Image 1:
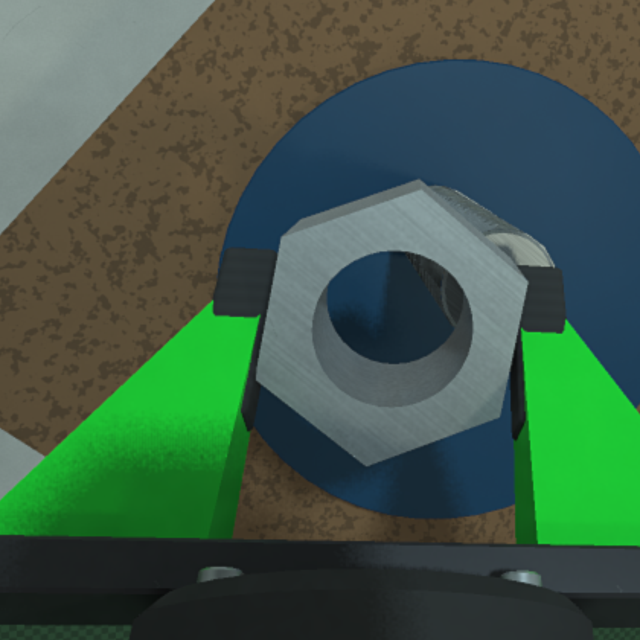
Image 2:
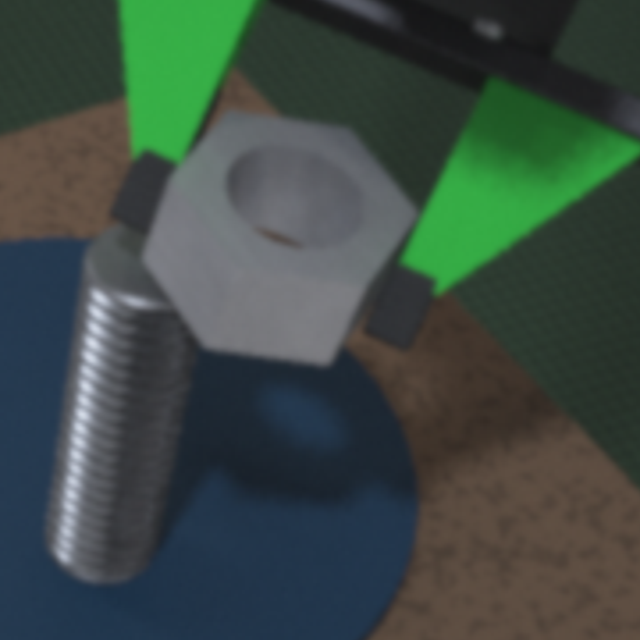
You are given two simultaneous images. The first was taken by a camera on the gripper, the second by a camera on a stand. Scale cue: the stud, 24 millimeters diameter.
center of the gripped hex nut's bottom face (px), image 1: [395, 297]
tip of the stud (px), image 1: [500, 288]
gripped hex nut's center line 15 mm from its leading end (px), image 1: [394, 320]
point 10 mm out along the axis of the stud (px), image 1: [514, 301]
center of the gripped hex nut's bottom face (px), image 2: [261, 277]
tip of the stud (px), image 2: [149, 260]
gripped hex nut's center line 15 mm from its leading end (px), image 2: [286, 218]
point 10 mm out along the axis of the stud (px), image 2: [156, 219]
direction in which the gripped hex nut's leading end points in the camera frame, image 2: [-0.16, 0.56, 0.81]
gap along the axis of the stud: 3.7 mm
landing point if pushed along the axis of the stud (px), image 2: [257, 292]
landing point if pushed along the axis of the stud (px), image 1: [393, 292]
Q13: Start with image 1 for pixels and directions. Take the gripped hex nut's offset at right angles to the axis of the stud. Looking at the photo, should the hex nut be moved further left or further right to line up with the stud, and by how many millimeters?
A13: Further right, 20.7 mm
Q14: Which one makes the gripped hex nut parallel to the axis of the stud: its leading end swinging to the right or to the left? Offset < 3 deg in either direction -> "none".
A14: left
